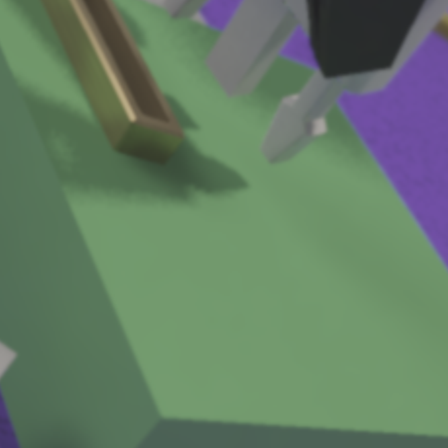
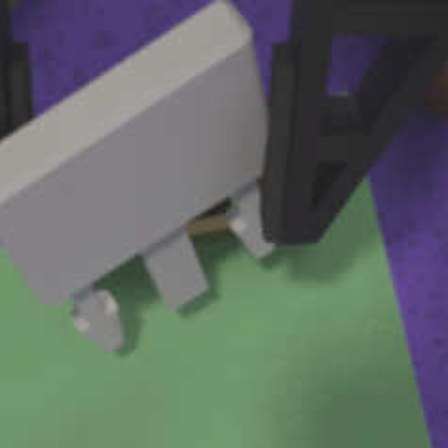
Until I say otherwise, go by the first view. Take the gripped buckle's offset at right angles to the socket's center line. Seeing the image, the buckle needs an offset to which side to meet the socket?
The left
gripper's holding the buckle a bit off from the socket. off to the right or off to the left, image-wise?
to the right
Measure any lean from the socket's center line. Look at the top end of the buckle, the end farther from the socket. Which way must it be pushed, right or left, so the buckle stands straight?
Right
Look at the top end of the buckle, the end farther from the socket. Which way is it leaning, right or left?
Left
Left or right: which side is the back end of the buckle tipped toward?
Left
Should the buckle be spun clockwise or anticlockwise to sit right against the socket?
clockwise
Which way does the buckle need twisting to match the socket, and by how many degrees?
Clockwise, 17.8°
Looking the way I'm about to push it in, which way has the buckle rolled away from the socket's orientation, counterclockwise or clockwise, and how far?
Counterclockwise, 17.8°.
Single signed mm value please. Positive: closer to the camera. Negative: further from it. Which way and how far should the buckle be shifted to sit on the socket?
3
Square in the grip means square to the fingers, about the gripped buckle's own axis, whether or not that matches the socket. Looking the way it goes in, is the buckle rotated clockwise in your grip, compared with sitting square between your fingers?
No
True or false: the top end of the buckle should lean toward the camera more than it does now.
False
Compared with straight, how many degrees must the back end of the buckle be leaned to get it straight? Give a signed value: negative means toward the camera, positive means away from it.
+17.7°
